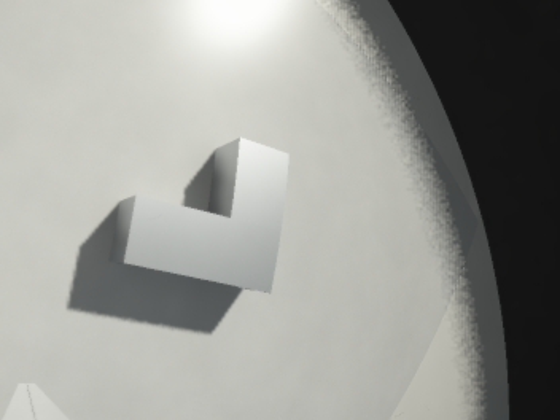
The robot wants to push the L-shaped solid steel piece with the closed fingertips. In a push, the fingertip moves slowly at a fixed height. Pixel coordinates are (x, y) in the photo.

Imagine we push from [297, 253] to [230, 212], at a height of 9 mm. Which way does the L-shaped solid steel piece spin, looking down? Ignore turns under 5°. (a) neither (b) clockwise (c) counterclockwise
c
